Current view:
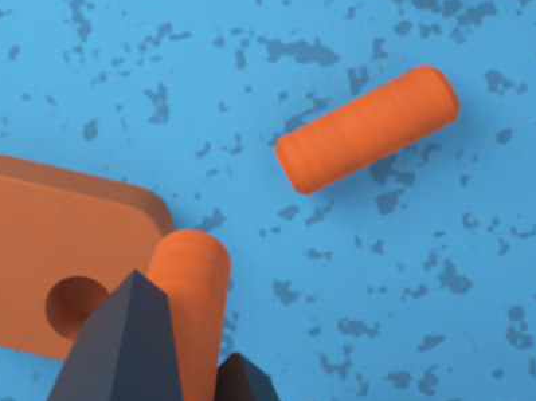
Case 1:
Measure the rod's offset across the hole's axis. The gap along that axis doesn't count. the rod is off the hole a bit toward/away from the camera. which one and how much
toward, 29.2 mm
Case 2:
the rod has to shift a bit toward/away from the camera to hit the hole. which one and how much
away, 29.2 mm
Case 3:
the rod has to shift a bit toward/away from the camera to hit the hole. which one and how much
away, 29.2 mm
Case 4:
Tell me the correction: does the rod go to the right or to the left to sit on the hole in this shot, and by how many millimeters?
To the left, 18.7 millimeters
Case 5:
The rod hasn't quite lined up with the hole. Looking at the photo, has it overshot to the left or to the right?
It has overshot to the right.
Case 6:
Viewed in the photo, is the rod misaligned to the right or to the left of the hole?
Right
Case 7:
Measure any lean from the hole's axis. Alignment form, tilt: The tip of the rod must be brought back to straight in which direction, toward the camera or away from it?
The tip must be brought back 15° away from the camera.
